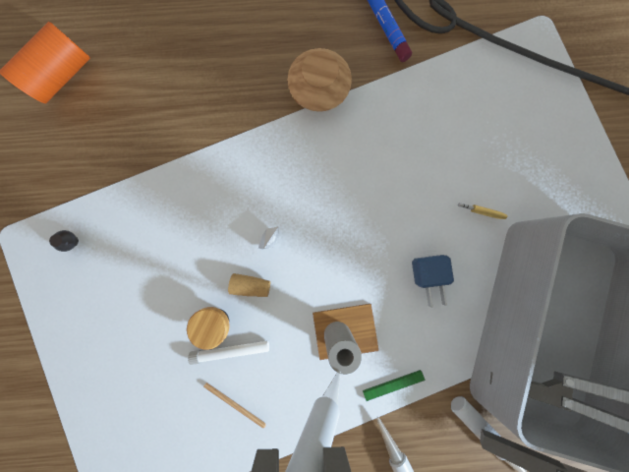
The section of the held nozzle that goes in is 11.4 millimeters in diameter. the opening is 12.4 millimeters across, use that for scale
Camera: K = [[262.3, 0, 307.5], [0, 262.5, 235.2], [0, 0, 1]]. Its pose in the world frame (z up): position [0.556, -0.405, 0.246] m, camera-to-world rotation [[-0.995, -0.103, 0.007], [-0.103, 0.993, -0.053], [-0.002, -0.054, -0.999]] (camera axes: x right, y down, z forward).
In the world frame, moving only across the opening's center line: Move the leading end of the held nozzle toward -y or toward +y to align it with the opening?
-y

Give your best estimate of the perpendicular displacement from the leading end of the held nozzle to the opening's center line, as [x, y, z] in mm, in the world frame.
[-3.3, -10.1, 0.0]

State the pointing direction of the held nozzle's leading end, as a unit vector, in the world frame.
[-0.29, -0.14, -0.95]

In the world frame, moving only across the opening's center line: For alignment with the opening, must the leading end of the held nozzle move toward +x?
no

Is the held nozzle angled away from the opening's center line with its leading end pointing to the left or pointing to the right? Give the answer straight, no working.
right

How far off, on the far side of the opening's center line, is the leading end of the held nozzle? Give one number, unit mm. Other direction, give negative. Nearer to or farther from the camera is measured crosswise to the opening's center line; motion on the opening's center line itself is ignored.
8.1

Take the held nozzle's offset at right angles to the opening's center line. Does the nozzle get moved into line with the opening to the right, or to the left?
right

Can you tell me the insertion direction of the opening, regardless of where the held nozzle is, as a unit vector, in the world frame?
[0.00, 0.00, -1.00]

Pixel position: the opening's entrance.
(345, 357)

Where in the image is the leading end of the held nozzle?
(339, 371)

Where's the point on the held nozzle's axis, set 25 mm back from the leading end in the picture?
(331, 394)

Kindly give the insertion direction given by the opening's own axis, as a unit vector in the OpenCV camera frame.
[0.00, 0.05, 1.00]

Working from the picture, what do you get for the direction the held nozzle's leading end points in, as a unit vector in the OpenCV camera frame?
[0.30, -0.06, 0.95]

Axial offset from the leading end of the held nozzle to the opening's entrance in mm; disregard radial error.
0.5 mm

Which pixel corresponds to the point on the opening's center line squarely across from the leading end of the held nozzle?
(345, 357)

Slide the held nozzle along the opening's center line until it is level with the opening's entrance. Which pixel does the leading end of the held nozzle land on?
(339, 371)
